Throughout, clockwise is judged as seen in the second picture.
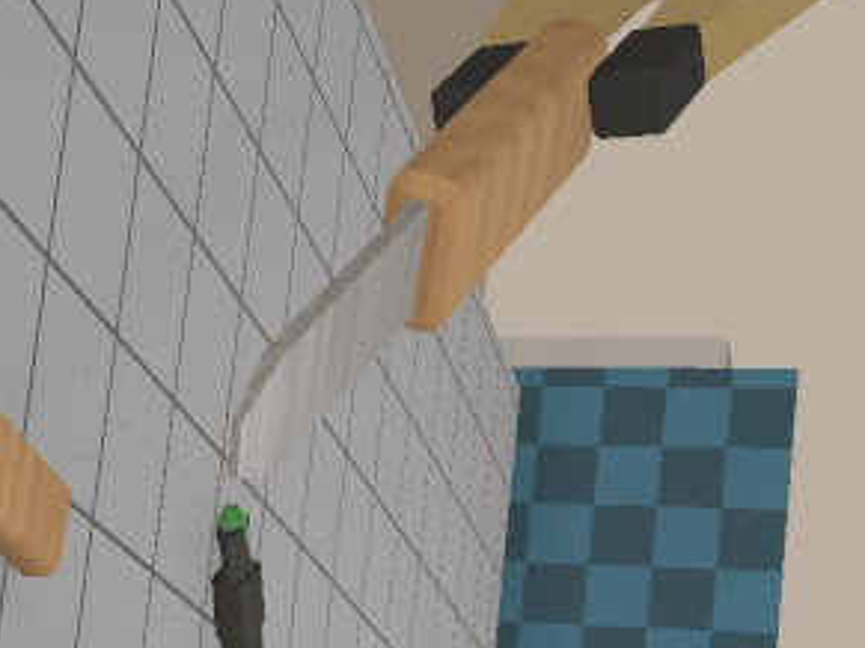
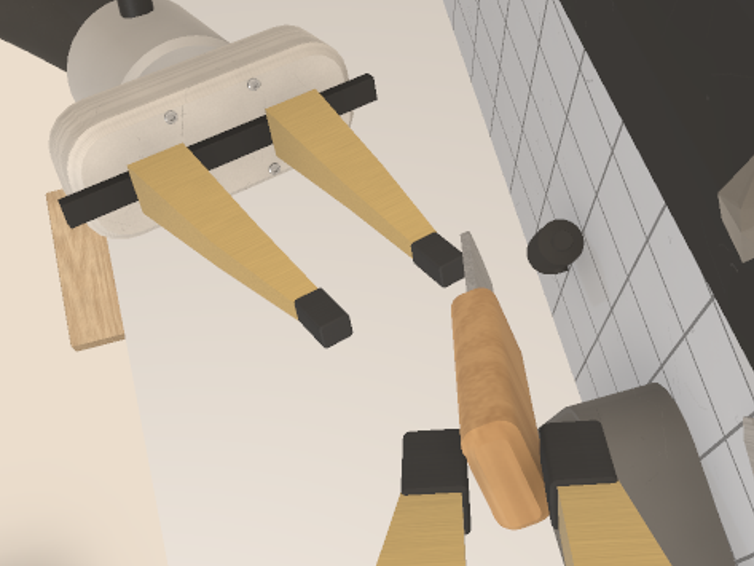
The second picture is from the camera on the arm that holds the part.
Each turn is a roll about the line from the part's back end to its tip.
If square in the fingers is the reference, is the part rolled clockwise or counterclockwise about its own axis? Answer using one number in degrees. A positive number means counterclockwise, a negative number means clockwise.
19.5
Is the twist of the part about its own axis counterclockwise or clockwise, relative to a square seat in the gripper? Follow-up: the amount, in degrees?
Counterclockwise, 19.5 degrees
